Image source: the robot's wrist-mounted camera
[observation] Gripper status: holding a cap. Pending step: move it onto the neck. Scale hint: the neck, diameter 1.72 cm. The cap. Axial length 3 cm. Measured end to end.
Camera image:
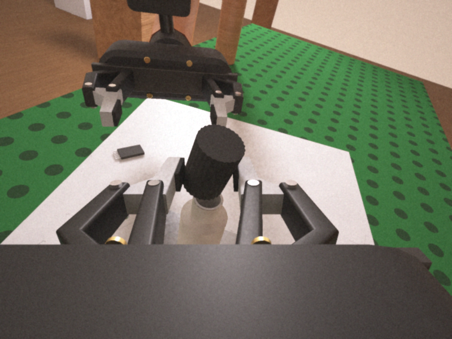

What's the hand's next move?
Tilt the cap's rear end 9.0° left and 6.0° away from the camera, pivoting on its lower end. Shift the cap 4.7 mm right. Then slide it straight on.
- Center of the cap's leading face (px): (203, 181)
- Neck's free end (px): (208, 198)
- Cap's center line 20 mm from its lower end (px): (214, 157)
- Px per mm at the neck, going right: 1.8
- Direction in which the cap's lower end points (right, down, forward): [-0.33, 0.59, 0.73]
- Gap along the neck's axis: 11.9 mm
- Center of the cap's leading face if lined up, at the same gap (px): (211, 183)
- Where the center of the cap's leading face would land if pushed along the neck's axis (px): (200, 196)
